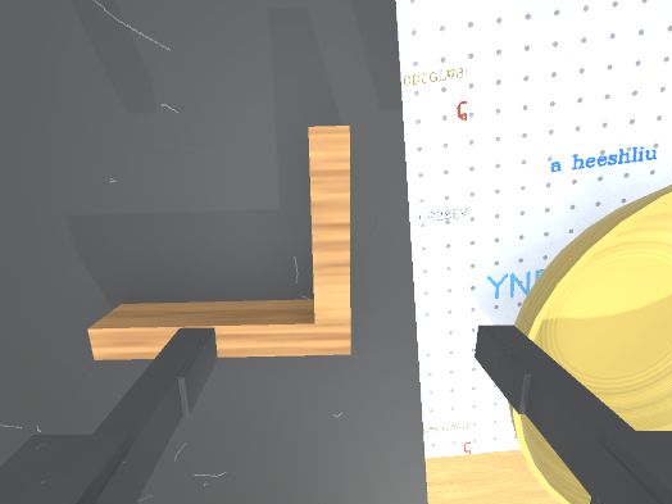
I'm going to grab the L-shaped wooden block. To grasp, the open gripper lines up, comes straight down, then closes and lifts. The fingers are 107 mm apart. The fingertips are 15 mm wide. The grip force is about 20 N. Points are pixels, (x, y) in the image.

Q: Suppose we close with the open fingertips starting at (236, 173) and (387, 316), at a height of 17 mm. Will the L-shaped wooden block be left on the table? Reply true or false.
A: false
